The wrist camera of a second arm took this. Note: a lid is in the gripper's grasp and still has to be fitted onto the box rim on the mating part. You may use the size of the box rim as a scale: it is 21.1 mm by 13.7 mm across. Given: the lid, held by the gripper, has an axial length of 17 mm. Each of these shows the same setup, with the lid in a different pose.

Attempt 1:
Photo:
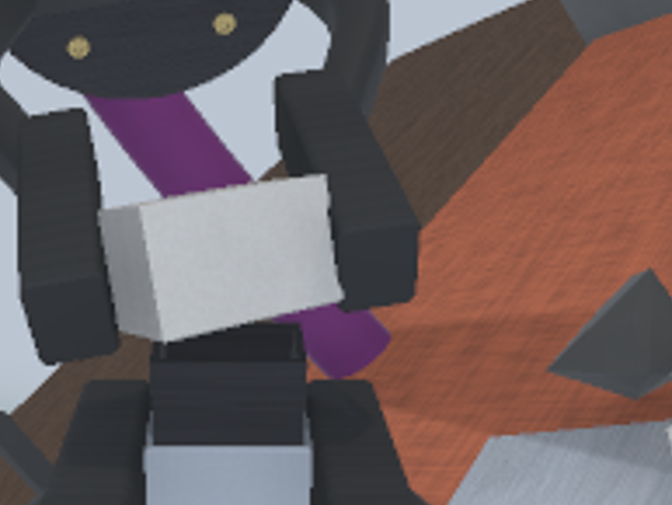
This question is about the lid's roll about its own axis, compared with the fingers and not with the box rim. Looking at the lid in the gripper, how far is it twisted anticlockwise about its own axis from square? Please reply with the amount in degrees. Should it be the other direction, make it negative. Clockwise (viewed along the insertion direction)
+20
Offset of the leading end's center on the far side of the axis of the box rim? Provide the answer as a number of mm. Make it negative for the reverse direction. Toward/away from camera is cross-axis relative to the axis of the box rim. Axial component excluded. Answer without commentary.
-4.4
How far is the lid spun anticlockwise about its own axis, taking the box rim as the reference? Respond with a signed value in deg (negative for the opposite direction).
+26
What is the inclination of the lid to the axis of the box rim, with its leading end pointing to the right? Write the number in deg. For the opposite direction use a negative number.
+9
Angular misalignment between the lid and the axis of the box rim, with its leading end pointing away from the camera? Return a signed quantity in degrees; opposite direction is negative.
-13
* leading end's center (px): [226, 315]
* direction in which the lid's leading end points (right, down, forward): [0.16, 0.95, 0.26]

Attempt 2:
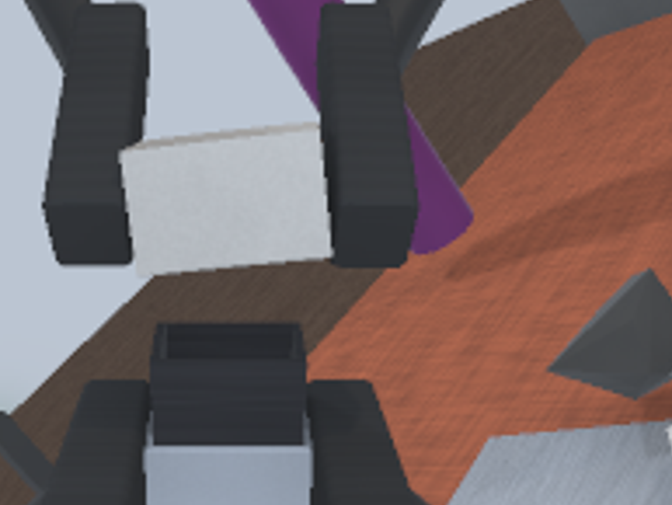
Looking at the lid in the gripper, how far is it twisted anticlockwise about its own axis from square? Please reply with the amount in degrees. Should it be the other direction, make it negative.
-3
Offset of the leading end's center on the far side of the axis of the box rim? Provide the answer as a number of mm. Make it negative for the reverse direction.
+3.7
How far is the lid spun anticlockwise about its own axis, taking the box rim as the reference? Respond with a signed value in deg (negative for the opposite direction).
-4
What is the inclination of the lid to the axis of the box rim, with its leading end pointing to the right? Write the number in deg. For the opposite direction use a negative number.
+7
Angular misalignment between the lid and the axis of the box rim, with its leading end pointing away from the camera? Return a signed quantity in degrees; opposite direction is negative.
-8
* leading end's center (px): [238, 253]
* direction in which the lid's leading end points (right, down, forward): [0.12, 0.93, 0.36]

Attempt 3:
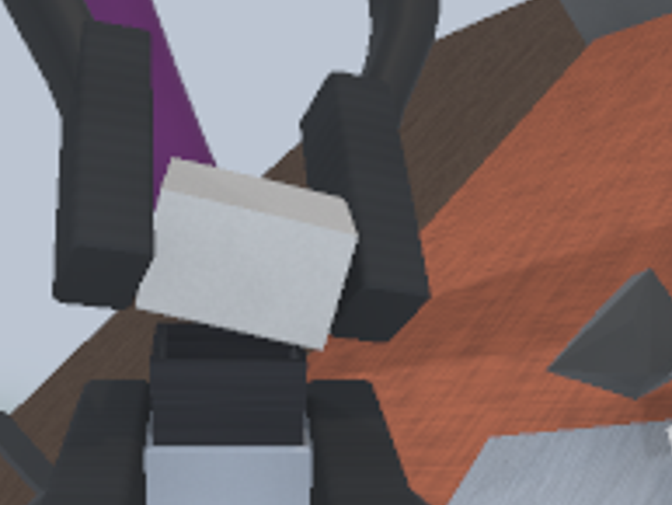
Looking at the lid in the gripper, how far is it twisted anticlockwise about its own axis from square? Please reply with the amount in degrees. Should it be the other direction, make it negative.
-15
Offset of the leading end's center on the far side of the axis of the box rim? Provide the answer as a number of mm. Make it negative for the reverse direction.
+2.6
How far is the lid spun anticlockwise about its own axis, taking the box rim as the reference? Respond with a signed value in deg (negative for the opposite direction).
-1
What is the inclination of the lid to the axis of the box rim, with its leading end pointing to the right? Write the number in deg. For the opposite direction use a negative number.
-14
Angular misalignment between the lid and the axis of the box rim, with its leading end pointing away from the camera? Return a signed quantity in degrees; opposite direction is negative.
0
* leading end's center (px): [230, 305]
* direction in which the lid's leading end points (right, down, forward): [-0.23, 0.85, 0.47]

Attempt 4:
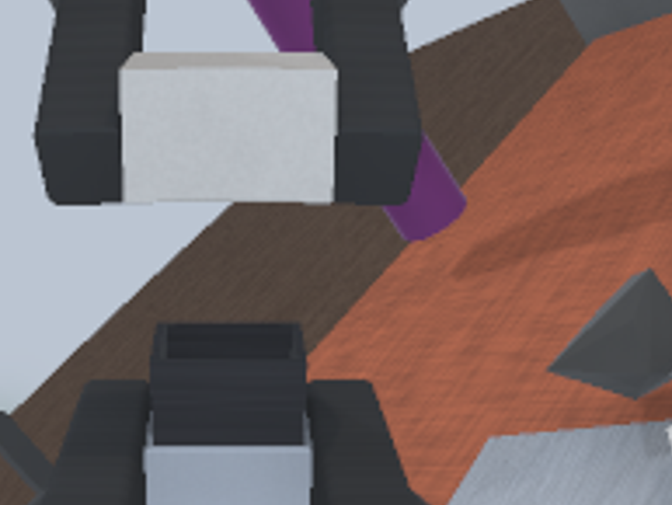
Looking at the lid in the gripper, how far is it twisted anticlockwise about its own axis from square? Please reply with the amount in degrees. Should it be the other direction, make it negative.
0
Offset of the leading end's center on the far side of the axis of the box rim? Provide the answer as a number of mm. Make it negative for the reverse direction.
0.0
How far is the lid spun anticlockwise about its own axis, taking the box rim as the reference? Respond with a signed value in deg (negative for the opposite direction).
0
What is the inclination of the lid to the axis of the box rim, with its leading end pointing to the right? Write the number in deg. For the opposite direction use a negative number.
0
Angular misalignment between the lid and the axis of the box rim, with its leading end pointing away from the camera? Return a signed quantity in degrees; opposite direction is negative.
0
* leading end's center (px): [228, 184]
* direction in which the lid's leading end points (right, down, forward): [0.00, 0.88, 0.48]

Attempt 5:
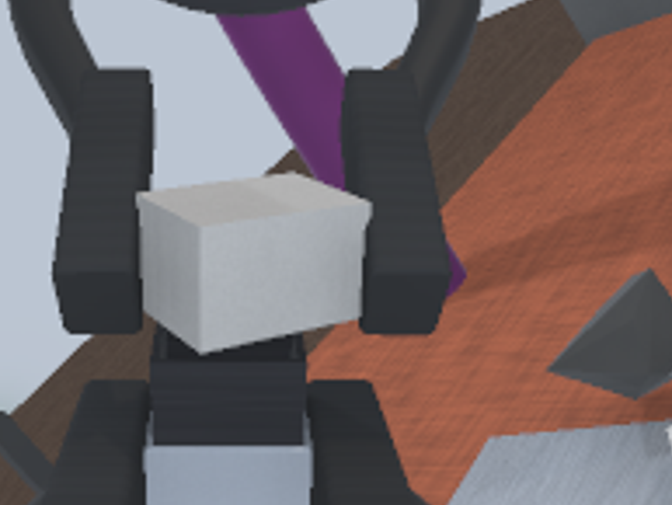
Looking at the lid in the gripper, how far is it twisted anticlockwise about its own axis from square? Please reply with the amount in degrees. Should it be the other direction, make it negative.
+30
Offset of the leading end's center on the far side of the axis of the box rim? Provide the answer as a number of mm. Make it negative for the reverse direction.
+0.3
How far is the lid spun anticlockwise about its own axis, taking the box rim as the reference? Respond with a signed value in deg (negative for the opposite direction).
+30
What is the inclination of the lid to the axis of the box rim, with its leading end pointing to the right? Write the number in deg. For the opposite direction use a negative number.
-1
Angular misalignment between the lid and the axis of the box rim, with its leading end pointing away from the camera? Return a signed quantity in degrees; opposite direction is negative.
0
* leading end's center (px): [249, 313]
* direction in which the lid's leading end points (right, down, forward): [-0.01, 0.88, 0.48]

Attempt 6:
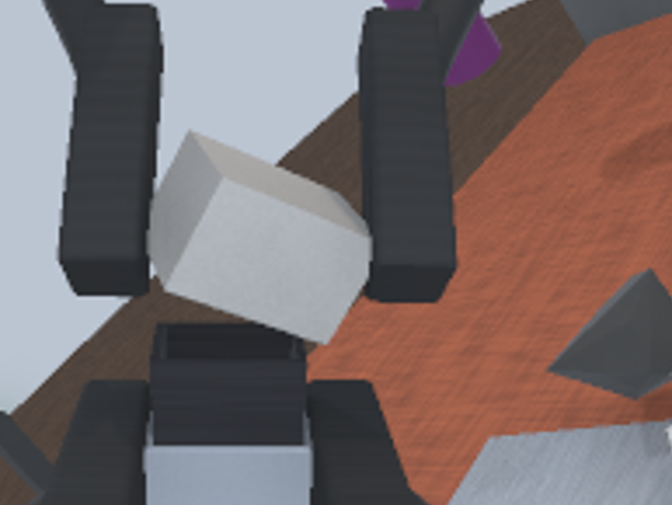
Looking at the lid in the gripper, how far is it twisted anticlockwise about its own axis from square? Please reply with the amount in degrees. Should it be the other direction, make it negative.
+19
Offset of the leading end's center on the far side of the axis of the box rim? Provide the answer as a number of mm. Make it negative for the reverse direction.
+3.1
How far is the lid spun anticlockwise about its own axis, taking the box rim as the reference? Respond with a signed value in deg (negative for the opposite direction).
+17
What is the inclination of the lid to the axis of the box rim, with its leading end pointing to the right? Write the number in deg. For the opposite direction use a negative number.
-27
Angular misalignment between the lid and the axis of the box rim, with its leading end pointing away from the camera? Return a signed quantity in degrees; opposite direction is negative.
+1
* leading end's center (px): [230, 287]
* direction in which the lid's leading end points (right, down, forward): [-0.46, 0.78, 0.44]
